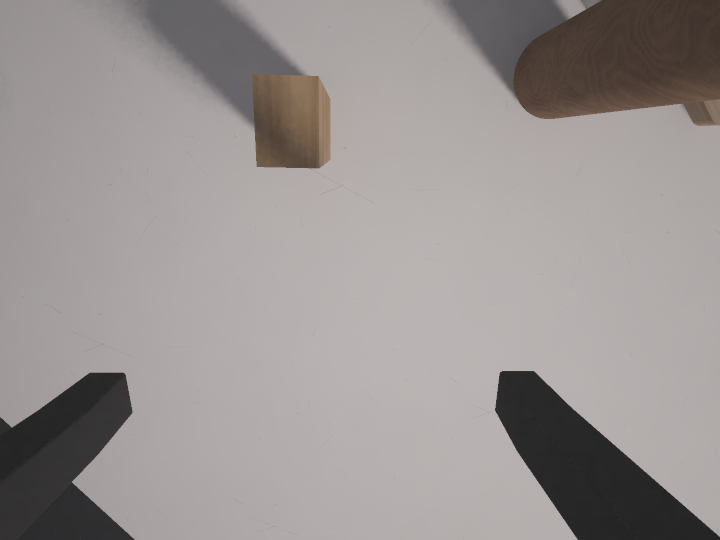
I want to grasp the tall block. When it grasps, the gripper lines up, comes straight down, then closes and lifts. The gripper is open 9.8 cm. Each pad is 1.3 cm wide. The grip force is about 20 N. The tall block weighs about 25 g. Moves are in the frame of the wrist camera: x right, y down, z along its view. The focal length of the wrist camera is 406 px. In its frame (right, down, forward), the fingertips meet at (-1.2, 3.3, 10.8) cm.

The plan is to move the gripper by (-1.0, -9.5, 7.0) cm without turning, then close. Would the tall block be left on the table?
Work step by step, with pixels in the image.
Open fingertips: (196, 127) and (420, 128)
Their height above the table: 2.2 cm
Way in: clear.
The fingers overlap it by 4.8 cm from their tips.
Width at the pads: 2.0 cm
Once gripped, the pads press on it head-on.
Weight: about 25 g
Center of mass: (300, 126), 0.1 cm horizontally from the middle of where it's gripped
The pads can hold that.
Answer: No
